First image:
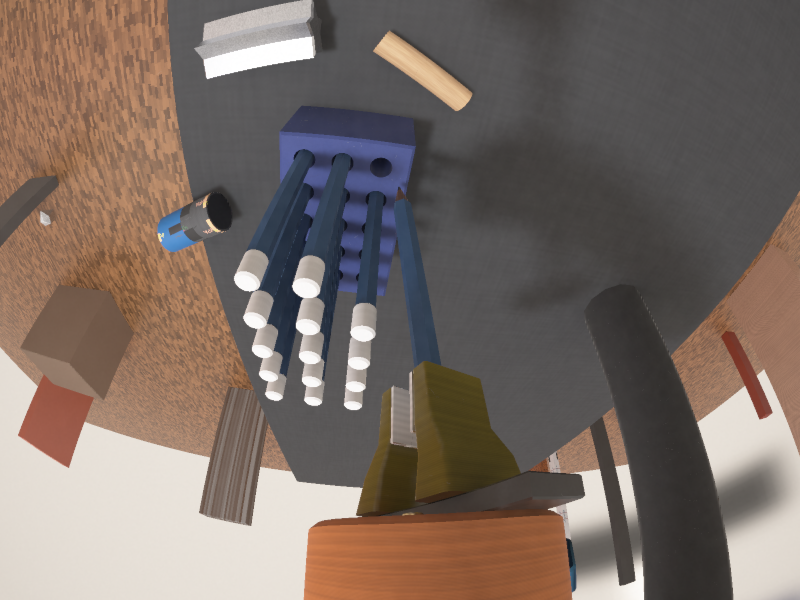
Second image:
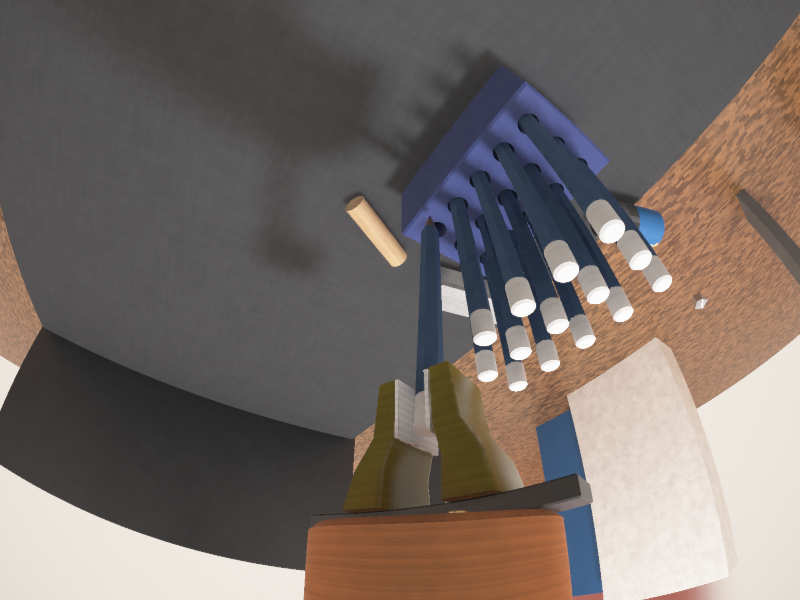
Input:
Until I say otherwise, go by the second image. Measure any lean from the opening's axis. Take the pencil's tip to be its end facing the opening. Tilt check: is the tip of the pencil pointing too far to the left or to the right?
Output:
right
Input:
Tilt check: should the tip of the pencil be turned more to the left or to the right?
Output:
left
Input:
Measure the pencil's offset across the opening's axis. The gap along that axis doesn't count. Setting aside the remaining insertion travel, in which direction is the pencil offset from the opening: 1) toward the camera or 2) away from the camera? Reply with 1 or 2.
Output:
1
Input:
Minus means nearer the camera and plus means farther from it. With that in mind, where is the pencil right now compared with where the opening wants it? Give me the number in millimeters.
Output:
-14 mm
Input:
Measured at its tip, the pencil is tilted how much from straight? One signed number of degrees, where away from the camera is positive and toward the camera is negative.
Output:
+6°
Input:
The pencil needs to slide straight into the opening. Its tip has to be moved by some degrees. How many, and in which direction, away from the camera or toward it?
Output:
6 degrees, toward the camera.
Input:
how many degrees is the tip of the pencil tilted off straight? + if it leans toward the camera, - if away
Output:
-6°
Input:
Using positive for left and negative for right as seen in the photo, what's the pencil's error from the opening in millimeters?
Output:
+3 mm
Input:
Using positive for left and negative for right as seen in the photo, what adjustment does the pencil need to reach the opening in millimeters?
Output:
-3 mm
